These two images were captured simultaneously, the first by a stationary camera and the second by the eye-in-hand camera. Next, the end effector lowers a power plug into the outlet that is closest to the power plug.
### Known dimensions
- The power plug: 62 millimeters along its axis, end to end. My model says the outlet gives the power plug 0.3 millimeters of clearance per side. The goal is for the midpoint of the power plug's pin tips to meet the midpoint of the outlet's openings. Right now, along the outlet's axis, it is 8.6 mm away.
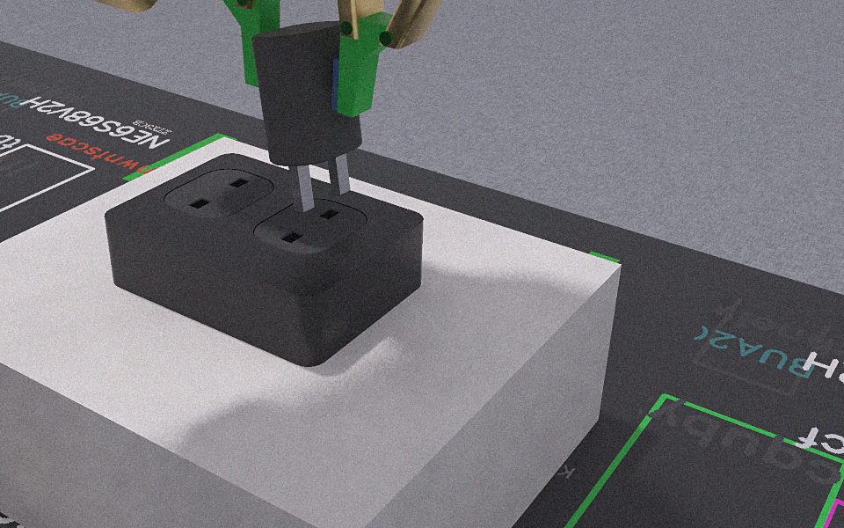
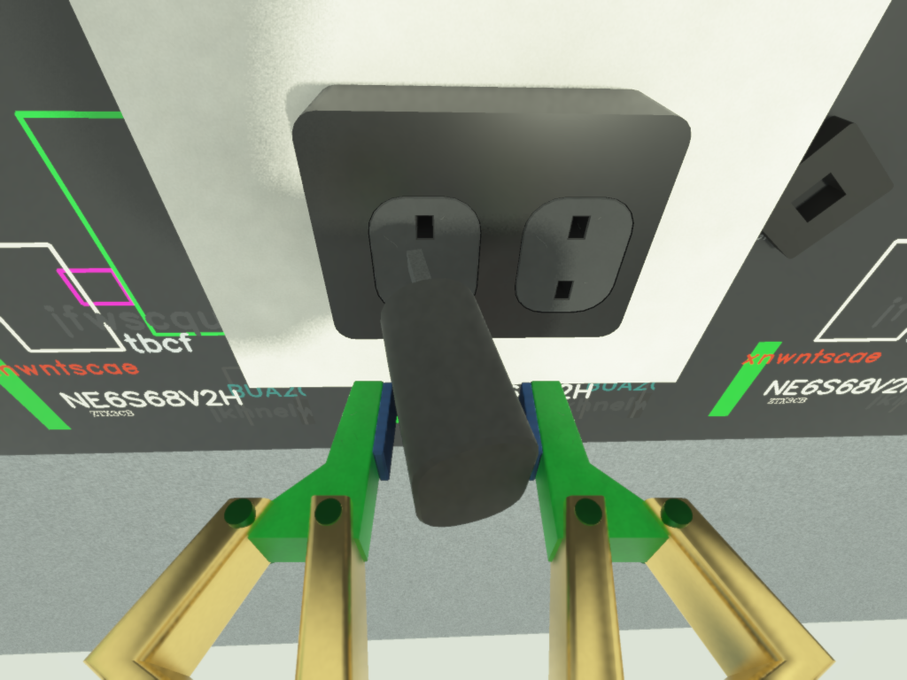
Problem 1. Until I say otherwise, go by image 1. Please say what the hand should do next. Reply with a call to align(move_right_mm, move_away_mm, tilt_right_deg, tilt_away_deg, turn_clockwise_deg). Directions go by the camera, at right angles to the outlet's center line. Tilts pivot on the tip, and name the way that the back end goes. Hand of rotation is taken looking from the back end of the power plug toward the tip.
align(-4.7, -1.5, 6, -12, 1)
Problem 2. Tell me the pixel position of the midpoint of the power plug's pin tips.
(323, 201)
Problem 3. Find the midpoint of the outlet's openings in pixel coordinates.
(311, 225)
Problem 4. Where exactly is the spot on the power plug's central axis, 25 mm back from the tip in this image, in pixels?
(314, 134)
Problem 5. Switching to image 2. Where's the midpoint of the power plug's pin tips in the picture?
(416, 289)
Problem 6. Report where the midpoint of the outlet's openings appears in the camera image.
(425, 261)
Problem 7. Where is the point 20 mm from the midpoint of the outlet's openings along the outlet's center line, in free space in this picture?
(424, 301)
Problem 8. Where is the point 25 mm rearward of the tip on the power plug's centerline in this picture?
(435, 352)
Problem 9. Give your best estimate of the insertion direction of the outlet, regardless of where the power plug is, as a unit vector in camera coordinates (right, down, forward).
[-0.04, -0.67, 0.74]
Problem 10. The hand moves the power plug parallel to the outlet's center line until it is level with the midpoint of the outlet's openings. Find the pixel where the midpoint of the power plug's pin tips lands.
(417, 272)
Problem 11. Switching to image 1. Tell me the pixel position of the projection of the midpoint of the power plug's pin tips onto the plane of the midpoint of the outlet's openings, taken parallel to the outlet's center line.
(323, 222)
